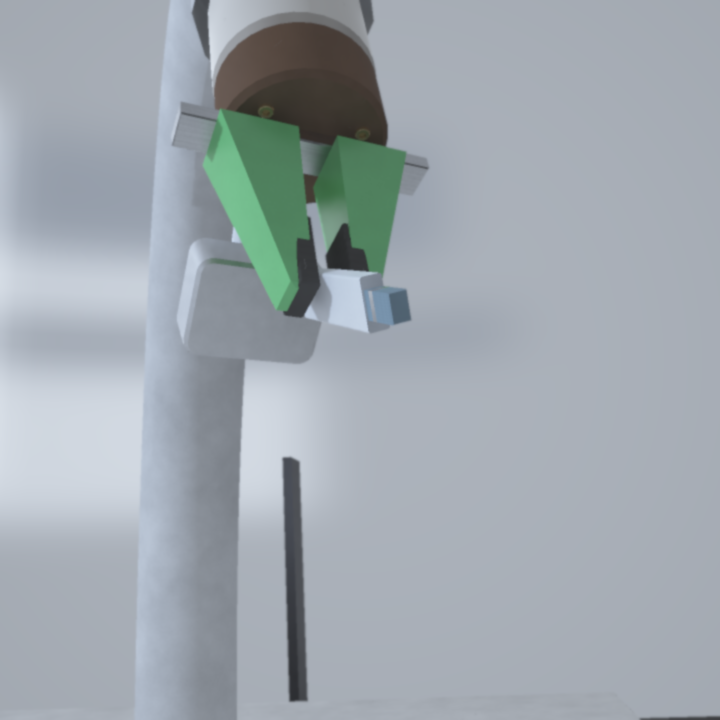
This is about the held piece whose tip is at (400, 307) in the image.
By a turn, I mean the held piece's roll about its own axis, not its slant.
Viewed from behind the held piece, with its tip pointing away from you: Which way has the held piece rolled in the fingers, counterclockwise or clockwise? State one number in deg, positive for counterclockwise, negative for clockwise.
-20
